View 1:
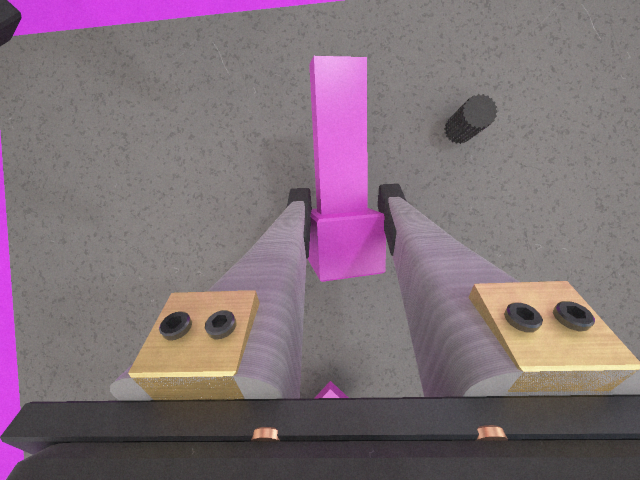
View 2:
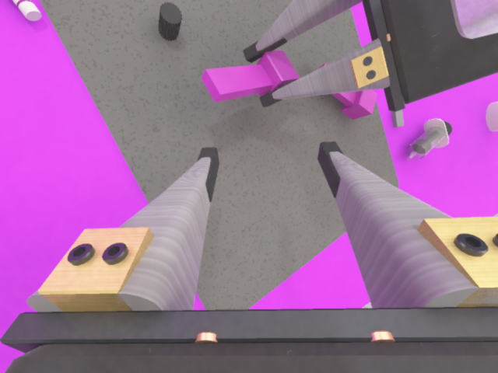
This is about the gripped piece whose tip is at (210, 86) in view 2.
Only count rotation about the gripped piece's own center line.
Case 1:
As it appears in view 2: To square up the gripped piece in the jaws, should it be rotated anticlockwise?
no
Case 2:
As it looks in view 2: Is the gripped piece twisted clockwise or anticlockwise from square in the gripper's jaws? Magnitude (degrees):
15° anticlockwise
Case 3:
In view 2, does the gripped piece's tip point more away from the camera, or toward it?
toward
